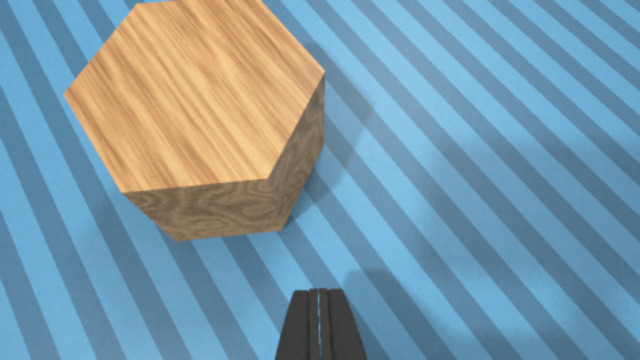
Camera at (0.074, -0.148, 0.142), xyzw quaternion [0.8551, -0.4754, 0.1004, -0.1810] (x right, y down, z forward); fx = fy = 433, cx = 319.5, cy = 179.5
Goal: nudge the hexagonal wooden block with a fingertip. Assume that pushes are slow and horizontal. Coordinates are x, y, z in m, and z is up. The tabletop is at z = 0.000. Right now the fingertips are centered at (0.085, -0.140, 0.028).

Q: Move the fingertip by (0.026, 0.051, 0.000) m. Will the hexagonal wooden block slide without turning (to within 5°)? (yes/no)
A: yes

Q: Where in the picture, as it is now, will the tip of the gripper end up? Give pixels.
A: (219, 140)

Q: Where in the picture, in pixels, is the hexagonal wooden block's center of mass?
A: (213, 123)

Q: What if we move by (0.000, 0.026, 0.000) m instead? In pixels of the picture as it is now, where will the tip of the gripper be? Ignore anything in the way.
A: (234, 257)

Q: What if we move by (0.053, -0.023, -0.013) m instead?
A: (469, 208)
